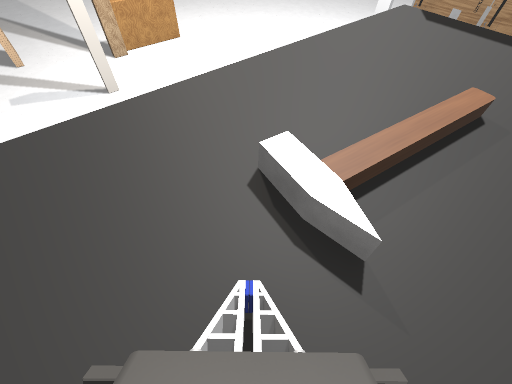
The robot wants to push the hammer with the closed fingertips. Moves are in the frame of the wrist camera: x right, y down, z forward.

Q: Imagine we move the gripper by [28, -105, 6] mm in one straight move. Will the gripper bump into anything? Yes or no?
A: No
